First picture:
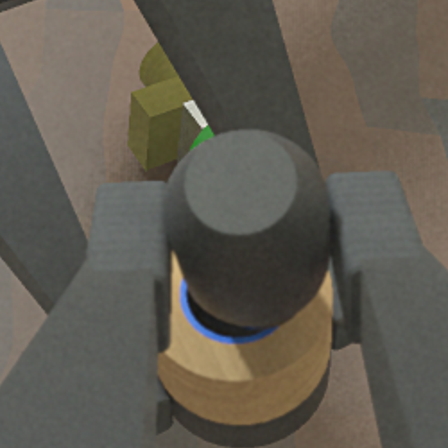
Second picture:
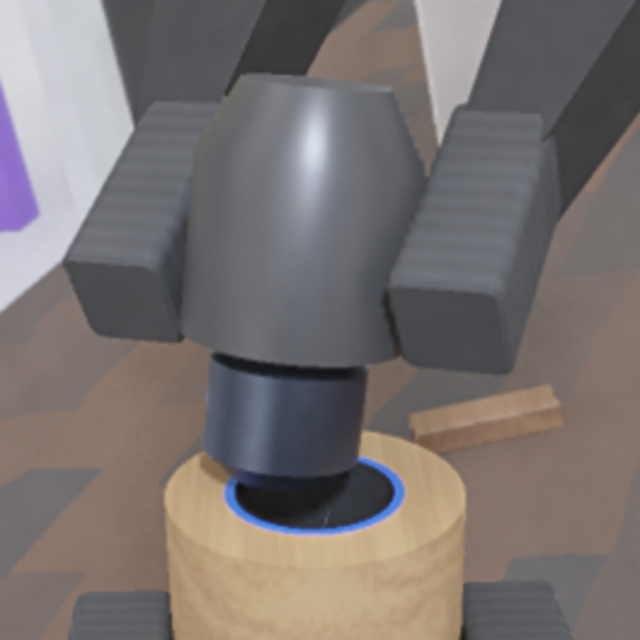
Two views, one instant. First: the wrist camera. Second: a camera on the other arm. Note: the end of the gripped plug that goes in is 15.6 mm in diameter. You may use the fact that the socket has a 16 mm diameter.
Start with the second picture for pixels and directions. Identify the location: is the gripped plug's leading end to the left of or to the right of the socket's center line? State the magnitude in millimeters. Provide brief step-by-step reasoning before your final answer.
Tip at [278, 473], socket at [314, 491]
Gap along the axis ≈ 1.4 mm
Pushed straight in, it lands at [278, 485]
Its miss has a component of 35.5 px to the left
Scale that way ≈ 10.07 px/mm
Offset = 35.5 / 10.07 = 3.5 mm
Final answer: left, 3.5 mm
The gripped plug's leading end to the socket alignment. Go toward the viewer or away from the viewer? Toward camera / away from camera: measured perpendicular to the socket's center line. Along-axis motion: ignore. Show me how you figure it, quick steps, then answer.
The second picture: tip at [278, 473], socket at [314, 491]
The first picture: tip at [260, 285], socket at [236, 291]
Let g be the gap along the axis, d the offset away from the second picture's camera, and s the offset to the right in the second picture
s ≈ -3.5 mm
In the second picture it looks 1.8 mm out along the axis: 0.88 g + 0.47 d + 0.01 s = 1.8
In the first picture it looks 0.6 mm out along the axis: 0.5 g - 0.81 d - 0.29 s = 0.6
Solving: g = 1.4 mm, d = 1.4 mm
Final answer: toward
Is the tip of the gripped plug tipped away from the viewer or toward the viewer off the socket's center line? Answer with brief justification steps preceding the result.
If it were straight, the gripped plug would be seen about 63° from end-on
It's seen about 72° from end-on
Its back end leans 72 - 63 = 9° away from the viewer, so its tip points toward the viewer
Final answer: toward
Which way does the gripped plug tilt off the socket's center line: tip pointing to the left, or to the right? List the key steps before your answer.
Tip at [278, 473]
30 mm back along its center line: [308, 172]
If it were straight, that would be at [271, 181]
The difference has a component of 37.4 px to the right
At about 10.8 px/mm, that's 37.4 / 10.8 = 3.5 mm
Its back end leans asin(3.5 / 30) = 7° that way, so its tip points to the left
Final answer: left
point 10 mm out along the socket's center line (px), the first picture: [233, 257]
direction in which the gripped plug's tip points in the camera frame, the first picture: [0.10, 0.53, 0.84]
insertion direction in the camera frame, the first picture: [0.06, 0.68, 0.73]
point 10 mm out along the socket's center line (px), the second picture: [313, 399]
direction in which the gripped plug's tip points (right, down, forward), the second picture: [-0.09, 0.96, 0.28]
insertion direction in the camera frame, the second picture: [0.03, 0.90, 0.42]
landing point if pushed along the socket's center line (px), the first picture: [261, 289]
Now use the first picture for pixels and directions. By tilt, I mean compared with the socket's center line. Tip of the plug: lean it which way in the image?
Left
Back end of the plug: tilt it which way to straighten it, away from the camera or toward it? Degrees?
Away from the camera, 11°
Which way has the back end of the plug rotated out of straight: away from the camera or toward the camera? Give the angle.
Toward the camera, 11°
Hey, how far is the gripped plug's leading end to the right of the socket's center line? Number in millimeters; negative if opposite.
3.8
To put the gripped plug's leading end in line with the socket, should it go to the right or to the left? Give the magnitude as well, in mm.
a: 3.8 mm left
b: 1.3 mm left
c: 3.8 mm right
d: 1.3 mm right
a
